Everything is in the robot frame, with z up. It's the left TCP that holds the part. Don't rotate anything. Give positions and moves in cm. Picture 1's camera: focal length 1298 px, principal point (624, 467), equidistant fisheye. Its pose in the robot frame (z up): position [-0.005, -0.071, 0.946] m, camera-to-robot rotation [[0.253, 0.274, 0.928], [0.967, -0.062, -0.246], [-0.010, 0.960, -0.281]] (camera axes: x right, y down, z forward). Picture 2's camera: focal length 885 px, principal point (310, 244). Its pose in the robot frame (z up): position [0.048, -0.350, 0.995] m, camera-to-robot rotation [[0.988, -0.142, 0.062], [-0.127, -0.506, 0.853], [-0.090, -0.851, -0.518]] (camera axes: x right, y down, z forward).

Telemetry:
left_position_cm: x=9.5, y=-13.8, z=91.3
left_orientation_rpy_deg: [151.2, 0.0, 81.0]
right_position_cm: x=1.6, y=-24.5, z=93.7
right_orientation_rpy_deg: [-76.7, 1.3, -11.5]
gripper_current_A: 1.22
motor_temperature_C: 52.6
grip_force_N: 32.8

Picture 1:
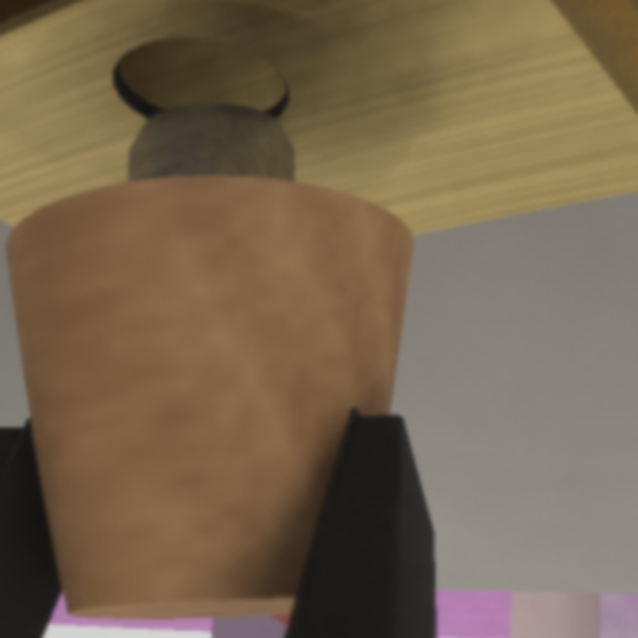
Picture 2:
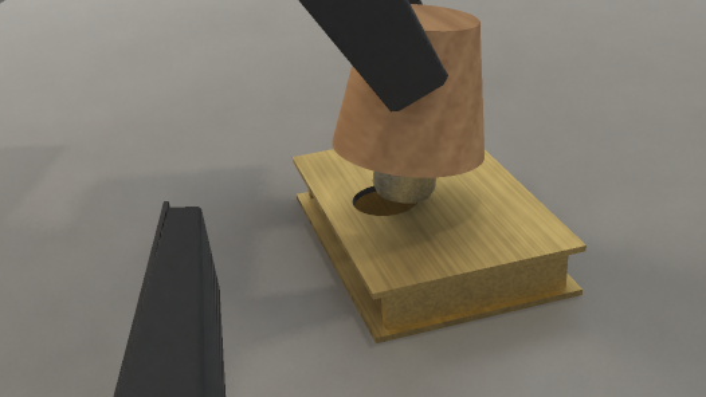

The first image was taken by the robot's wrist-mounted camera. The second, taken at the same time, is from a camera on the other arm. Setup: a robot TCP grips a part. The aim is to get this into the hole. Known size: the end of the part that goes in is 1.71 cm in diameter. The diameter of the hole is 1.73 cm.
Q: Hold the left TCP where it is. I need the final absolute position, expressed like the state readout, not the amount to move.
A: x=9.5, y=-13.8, z=91.3
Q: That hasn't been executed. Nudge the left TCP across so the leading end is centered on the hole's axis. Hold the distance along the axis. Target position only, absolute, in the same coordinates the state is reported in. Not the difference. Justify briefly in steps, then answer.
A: Now at x=9.5, y=-13.8, z=91.3
Move by x=-0.5, y=0.1, z=0.0
x: 9.5 - 0.5 = 9.0
y: -13.8 + 0.1 = -13.7
z: 91.3 + 0.0 = 91.3
Answer: x=9.0, y=-13.7, z=91.3
